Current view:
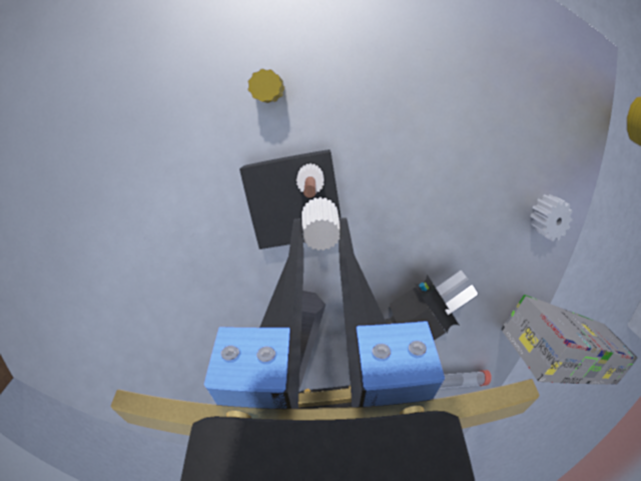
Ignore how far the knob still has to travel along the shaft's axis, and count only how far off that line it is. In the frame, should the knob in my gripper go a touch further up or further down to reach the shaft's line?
up
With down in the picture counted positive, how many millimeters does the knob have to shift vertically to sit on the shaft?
-4.9 mm
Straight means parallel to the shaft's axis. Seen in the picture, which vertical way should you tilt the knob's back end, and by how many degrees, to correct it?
Up, 14°
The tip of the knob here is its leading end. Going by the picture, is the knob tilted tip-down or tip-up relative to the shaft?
tip-up
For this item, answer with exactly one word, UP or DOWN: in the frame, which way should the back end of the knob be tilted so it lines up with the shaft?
UP
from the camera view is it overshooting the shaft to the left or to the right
to the right
